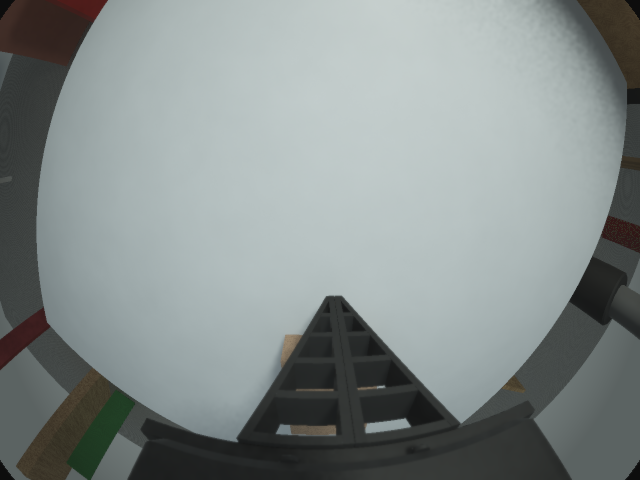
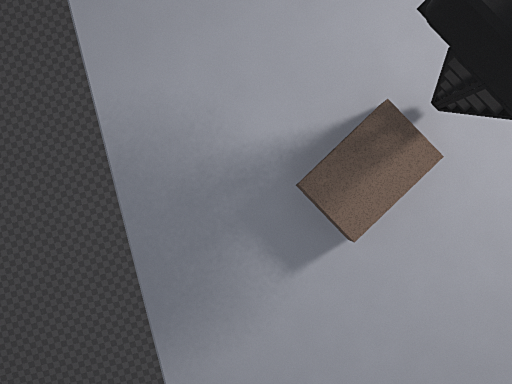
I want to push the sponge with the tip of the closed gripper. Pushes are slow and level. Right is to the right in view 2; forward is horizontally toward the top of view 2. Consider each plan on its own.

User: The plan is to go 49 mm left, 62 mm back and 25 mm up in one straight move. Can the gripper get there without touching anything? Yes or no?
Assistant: No

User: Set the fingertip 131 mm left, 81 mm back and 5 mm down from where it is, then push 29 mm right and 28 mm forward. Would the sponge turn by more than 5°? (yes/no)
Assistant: yes

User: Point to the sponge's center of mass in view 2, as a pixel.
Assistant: (367, 171)
